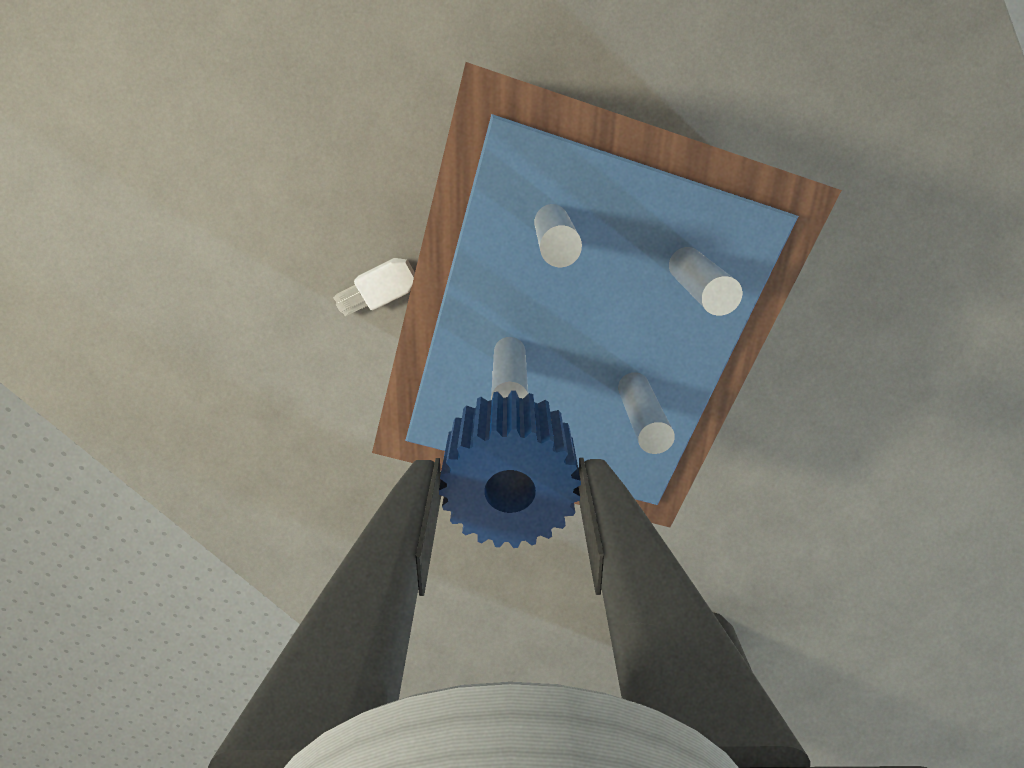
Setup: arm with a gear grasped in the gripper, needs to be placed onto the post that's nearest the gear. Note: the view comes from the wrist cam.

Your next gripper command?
It's lined up and straight, so guide it straight on.
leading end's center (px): x=510, y=447
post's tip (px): x=509, y=398
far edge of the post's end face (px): x=509, y=415
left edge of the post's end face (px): x=491, y=398
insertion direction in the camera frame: [-0.01, -0.42, 0.91]
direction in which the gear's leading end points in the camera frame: [-0.01, -0.42, 0.91]
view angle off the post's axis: 26 degrees
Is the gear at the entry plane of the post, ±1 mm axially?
no
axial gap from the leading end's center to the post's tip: 28.2 mm
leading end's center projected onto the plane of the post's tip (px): x=509, y=398
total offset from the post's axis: 0.0 mm
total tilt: 0 degrees
